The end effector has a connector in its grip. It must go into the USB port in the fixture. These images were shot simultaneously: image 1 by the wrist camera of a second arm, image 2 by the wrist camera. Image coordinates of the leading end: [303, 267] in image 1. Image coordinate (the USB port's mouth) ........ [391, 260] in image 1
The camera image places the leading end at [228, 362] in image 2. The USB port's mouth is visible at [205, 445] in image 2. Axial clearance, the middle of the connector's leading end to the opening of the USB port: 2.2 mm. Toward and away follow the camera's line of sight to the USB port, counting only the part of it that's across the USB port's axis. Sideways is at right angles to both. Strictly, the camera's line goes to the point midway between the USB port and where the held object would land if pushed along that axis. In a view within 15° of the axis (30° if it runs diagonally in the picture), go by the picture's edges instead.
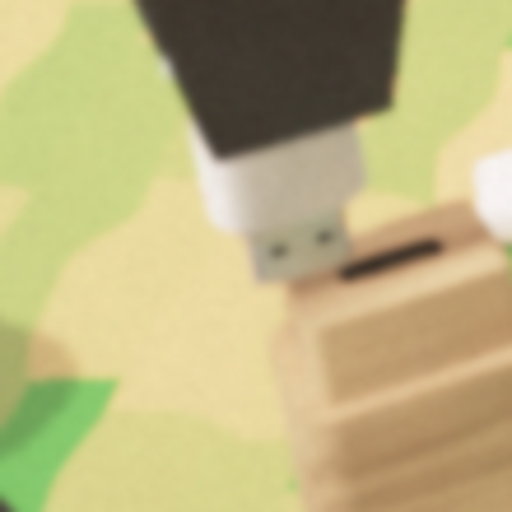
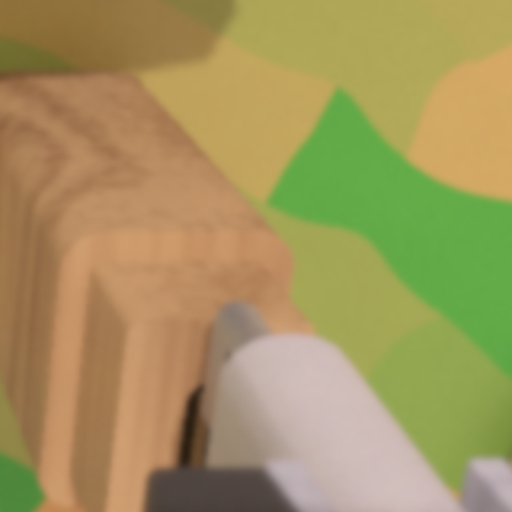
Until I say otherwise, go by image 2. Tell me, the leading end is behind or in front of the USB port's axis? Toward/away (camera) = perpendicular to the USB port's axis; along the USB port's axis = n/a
In front
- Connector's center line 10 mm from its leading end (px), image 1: [283, 168]
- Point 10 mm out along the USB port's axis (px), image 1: [372, 160]
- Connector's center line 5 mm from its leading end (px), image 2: [258, 411]
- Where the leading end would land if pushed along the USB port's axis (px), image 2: [215, 343]
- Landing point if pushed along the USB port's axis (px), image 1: [308, 289]
